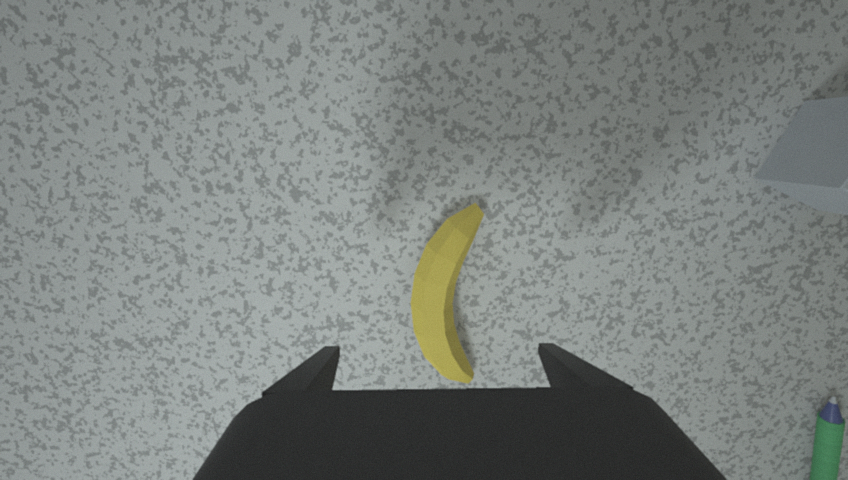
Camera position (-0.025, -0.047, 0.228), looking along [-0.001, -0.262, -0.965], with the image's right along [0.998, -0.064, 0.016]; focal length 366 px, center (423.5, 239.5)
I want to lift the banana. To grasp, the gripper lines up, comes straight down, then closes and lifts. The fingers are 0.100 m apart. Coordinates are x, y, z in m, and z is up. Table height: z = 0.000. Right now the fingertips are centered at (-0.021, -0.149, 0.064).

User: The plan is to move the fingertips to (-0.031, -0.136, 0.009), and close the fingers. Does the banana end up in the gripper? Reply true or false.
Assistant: true

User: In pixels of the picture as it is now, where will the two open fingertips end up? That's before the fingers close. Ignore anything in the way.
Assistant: (340, 285) and (496, 284)

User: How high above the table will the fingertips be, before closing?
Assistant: 0.009 m

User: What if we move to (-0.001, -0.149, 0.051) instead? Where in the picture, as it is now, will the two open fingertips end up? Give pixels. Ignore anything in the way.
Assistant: (382, 334) and (567, 332)

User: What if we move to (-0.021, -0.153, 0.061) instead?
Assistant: (343, 352) and (537, 350)

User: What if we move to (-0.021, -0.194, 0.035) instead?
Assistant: (358, 388) and (521, 386)
